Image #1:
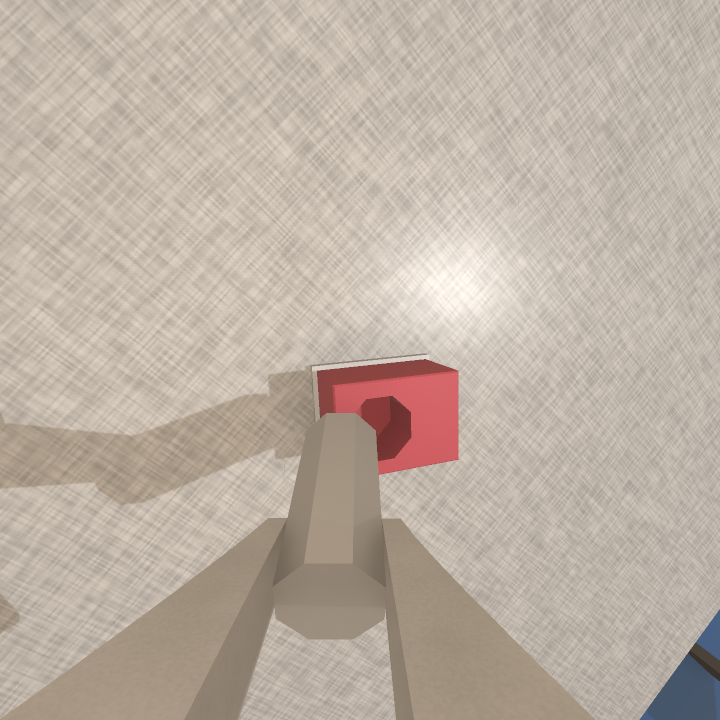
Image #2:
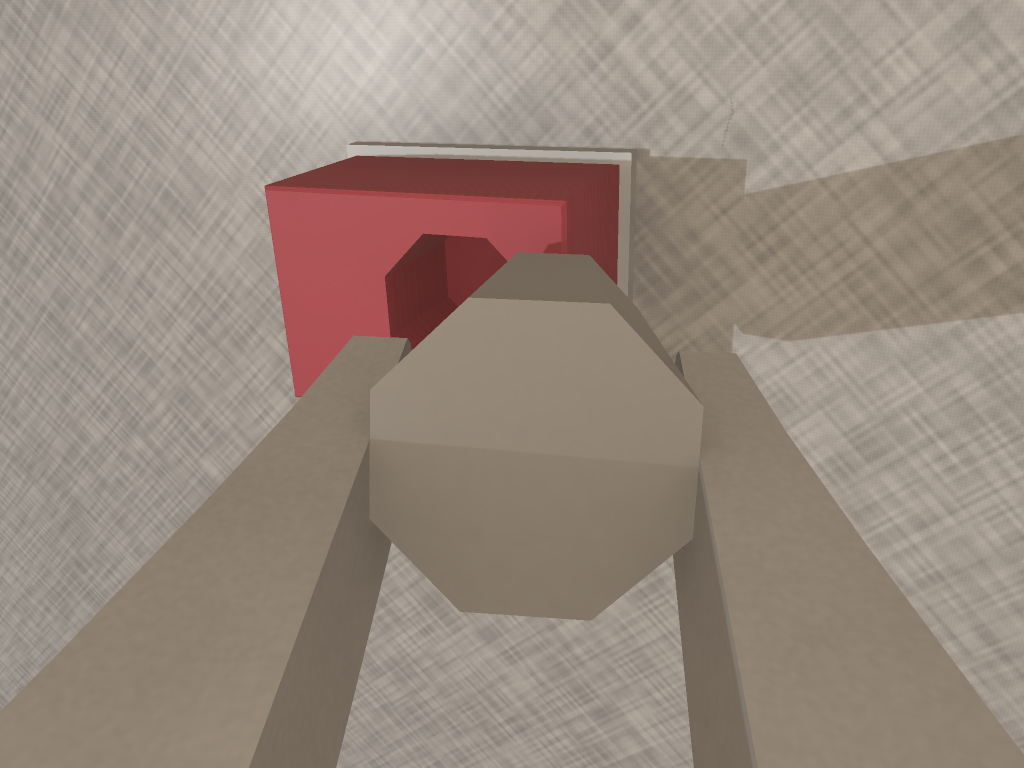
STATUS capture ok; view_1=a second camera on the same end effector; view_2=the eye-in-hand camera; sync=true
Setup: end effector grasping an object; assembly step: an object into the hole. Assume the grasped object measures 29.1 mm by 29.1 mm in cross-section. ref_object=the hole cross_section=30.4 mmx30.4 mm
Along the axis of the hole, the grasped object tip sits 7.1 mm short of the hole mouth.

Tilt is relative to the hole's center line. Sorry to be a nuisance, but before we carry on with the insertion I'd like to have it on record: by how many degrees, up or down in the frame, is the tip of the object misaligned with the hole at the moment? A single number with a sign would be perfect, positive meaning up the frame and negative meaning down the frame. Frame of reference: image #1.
+13°
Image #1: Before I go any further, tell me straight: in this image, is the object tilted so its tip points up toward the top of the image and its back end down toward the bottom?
Yes
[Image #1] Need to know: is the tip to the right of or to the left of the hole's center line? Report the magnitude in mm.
Left, 20.4 mm
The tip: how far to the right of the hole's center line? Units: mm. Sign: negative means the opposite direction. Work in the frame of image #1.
-20.4
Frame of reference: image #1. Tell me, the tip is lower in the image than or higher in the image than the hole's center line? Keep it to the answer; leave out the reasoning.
Lower
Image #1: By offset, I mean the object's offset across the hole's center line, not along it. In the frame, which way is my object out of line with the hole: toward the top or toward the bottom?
bottom
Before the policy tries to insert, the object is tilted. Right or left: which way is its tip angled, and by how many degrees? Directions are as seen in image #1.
Right, 17 degrees
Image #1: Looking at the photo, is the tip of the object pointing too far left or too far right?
It's pointing too far right.
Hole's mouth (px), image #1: (380, 429)
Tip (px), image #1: (341, 442)
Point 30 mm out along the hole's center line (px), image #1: (407, 454)
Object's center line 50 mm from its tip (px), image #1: (334, 535)
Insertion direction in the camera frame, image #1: [-0.30, -0.16, 0.94]
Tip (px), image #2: (549, 338)
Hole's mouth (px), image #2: (458, 315)
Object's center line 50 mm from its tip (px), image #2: (540, 406)
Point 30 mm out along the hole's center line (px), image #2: (379, 377)
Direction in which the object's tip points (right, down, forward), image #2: [0.08, -0.19, 0.98]
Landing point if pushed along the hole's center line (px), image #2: (562, 324)
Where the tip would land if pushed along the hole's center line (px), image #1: (337, 436)
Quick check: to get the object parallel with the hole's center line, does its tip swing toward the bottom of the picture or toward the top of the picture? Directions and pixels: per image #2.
Up
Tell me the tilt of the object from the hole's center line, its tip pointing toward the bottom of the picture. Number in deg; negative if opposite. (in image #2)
13
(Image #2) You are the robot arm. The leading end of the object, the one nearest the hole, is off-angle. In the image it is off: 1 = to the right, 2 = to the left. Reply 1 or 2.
2
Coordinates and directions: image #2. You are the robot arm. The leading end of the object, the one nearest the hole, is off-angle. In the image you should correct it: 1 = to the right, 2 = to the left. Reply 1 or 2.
1
